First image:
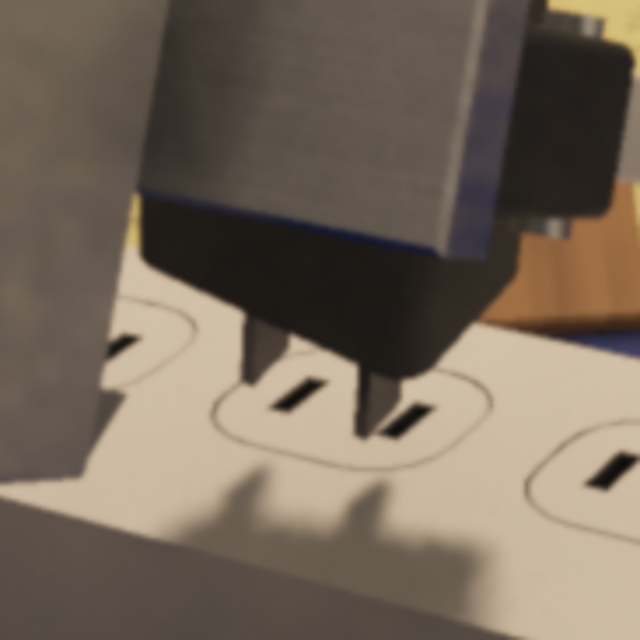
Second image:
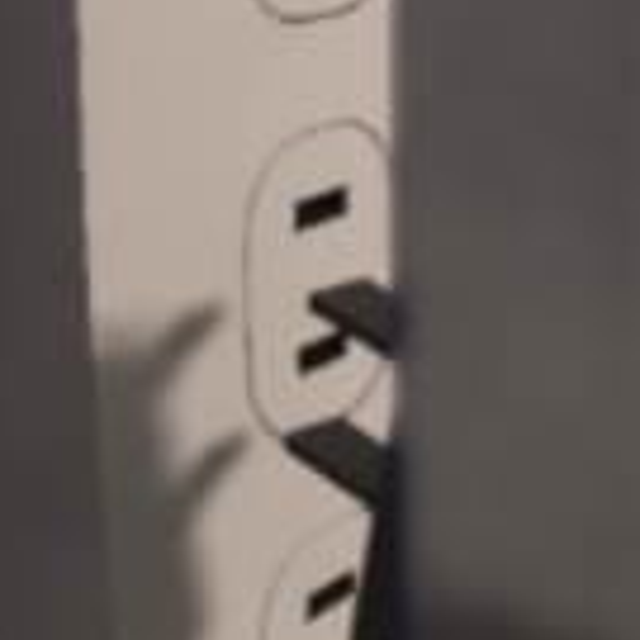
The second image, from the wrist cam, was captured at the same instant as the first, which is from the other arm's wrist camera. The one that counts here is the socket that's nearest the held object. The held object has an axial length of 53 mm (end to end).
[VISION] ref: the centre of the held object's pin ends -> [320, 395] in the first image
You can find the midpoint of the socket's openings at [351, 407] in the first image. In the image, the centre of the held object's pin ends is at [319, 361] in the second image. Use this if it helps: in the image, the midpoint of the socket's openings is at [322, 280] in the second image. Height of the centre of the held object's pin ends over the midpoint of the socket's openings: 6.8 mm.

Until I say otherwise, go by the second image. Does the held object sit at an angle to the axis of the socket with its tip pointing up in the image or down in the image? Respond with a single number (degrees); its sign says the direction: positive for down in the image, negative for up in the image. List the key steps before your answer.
Tip at [319, 361]
10 mm back along its center line: [407, 417]
If it were straight, that would be at [423, 383]
The difference has a component of 37.1 px down in the image
At about 12.96 px/mm, that's 37.1 / 12.96 = 2.9 mm
Its tail end leans asin(2.9 / 10) = 17° that way, so its tip points up in the image
Answer: -17

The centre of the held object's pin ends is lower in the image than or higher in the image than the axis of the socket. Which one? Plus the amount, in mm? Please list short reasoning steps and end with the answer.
Tip at [319, 361], socket at [322, 280]
Gap along the axis ≈ 6.8 mm
Pushed straight in, it lands at [253, 347]
Its miss has a component of 78.4 px down in the image
Scale that way ≈ 12.02 px/mm
Offset = 78.4 / 12.02 = 6.5 mm
Answer: Lower, 6.5 mm

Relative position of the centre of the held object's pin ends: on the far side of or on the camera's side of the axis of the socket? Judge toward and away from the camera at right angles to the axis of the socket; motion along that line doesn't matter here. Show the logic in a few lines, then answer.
The second image: tip at [319, 361], socket at [322, 280]
The first image: tip at [320, 395], socket at [351, 407]
Let g be the gap along the axis, d the offset away from the second image's camera, and s the offset downward in the second image
s ≈ 6.5 mm
In the second image it looks 1.0 mm out along the axis: 0.82 g + 0.57 d - 0.01 s = 1.0
In the first image it looks -2.9 mm across the axis (right is positive): 0.83 d + 0.56 s = -2.9
Solving: g = 6.8 mm, d = -7.9 mm
Answer: Camera's side

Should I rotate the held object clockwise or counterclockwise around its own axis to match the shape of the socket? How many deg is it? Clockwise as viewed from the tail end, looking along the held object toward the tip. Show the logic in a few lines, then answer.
Across its tip, its midline runs from [306, 437] to [334, 282]
Matched to the socket, that would run from [305, 437] to [334, 282]
So it's rolled about 1° counterclockwise
Answer: Clockwise, 1°

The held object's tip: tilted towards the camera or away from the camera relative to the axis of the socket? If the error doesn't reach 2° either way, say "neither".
Away

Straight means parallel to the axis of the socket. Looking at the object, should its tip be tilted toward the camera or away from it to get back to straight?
toward
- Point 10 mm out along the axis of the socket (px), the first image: [345, 316]
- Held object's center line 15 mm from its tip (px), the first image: [328, 275]
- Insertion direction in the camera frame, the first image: [0.03, 0.94, 0.34]
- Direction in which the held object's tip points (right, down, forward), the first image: [-0.11, 0.81, 0.57]
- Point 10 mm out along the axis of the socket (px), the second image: [420, 299]
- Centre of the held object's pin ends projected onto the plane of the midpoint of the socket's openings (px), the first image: [324, 458]

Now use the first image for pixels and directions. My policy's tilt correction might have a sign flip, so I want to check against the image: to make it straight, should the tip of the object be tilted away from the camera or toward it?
The tip should be tilted toward the camera.

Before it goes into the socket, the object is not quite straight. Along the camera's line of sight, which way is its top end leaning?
Toward the camera
